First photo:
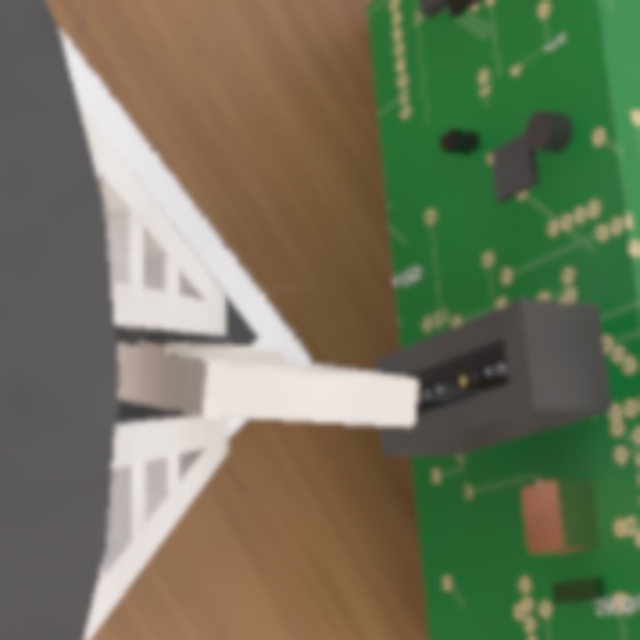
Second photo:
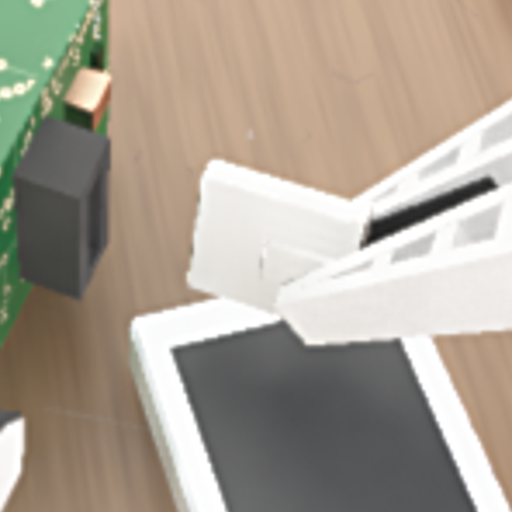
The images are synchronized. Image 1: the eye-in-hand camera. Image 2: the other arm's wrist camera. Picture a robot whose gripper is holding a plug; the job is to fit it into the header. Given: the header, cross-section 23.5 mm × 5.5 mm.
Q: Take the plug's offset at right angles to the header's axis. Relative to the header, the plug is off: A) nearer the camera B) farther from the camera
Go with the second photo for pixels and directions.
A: A
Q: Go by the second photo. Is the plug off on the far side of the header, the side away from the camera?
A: No
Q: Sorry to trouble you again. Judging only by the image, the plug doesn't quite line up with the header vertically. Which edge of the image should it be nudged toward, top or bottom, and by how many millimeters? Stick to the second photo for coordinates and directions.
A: Bottom, 5.4 mm
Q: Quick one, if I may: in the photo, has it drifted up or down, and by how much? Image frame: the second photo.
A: Up, 5.4 mm
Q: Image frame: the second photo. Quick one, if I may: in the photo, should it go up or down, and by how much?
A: Down, 5.4 mm
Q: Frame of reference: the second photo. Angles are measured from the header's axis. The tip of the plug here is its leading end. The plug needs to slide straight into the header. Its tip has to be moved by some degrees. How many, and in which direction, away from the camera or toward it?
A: 4 degrees, toward the camera.
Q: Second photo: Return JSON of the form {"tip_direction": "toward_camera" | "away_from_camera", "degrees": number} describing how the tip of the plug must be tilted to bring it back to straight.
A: {"tip_direction": "toward_camera", "degrees": 4}
